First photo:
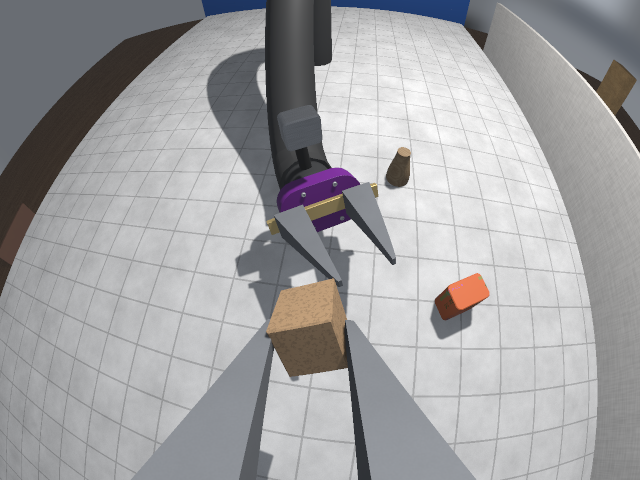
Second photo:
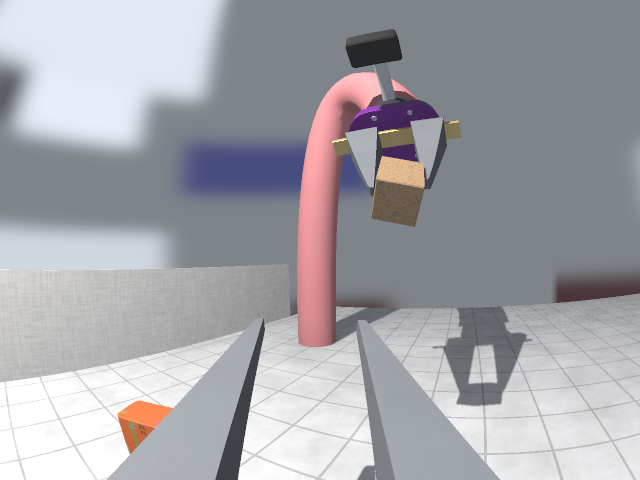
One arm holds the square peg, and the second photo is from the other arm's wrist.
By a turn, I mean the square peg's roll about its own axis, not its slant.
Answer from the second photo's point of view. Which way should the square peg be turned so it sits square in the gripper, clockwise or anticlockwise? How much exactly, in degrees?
18.0° anticlockwise
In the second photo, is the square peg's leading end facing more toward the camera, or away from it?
Toward
